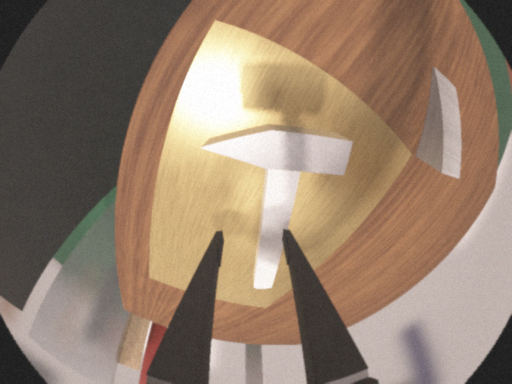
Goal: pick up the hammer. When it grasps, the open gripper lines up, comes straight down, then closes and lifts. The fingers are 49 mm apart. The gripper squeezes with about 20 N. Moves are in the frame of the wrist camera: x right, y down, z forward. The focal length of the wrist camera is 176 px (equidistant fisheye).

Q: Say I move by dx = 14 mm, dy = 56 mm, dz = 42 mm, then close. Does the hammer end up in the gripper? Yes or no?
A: No
